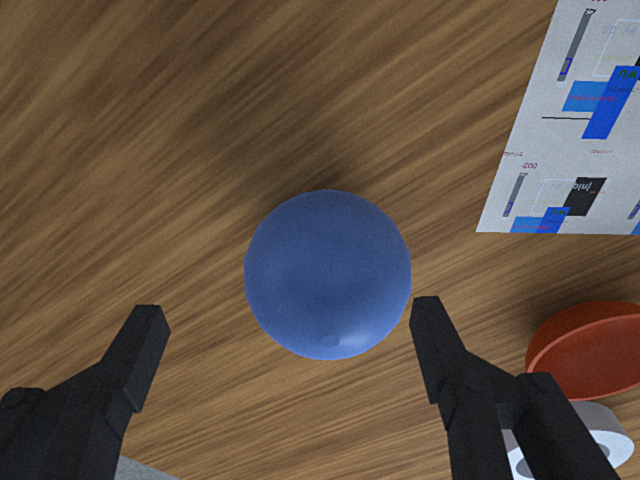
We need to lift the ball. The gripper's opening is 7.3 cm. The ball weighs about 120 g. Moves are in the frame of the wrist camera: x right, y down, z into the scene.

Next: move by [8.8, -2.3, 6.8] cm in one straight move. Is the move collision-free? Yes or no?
No

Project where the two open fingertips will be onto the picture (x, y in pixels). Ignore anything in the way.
[408, 240] and [559, 235]
